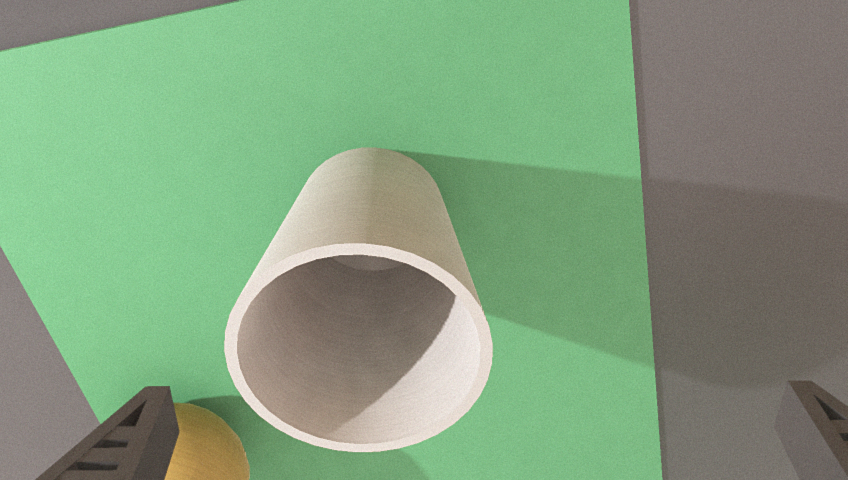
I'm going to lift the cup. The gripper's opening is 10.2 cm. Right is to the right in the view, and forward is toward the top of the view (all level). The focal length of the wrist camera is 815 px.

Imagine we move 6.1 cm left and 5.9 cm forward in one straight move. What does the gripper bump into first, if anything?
Nothing
